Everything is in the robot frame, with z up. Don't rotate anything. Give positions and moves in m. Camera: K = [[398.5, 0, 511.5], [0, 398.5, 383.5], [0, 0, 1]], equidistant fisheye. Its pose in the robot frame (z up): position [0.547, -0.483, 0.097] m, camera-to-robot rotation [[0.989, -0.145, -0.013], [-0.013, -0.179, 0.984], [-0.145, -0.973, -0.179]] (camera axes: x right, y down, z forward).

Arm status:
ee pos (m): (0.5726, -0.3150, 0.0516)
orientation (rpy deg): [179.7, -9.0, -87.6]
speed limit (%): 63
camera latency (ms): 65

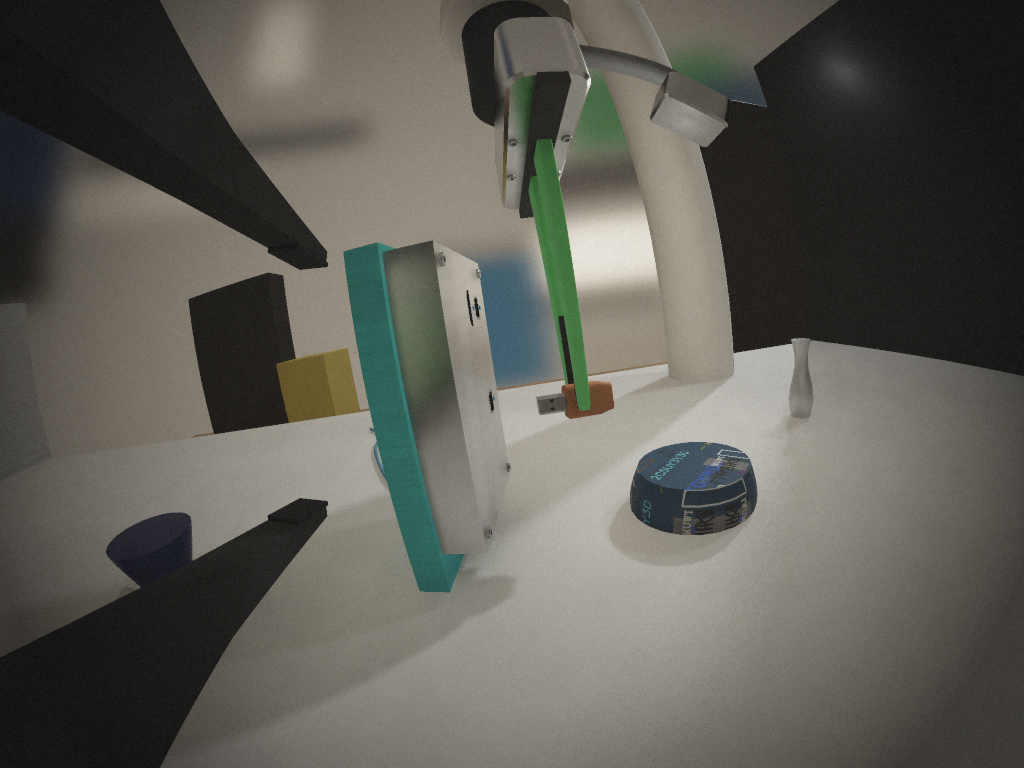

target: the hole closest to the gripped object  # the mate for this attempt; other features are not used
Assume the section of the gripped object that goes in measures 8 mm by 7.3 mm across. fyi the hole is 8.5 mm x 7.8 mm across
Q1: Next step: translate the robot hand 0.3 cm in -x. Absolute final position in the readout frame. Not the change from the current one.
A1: (0.5696, -0.3150, 0.0516)
